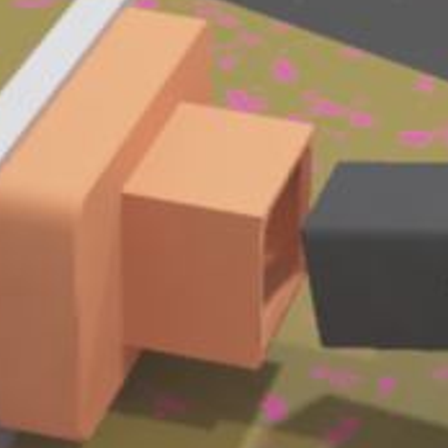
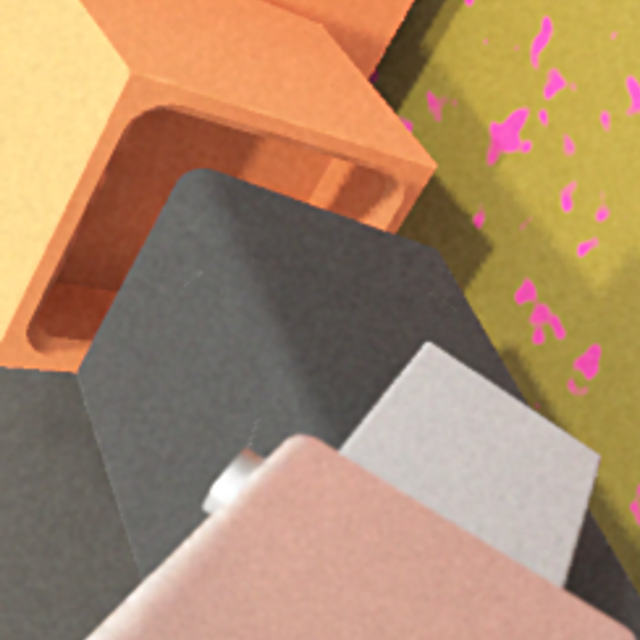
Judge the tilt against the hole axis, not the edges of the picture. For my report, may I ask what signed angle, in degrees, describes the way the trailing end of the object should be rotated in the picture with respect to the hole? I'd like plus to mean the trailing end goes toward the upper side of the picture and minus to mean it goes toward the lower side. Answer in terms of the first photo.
-9°

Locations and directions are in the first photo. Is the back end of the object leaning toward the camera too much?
Yes

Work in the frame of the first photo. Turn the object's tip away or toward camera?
toward
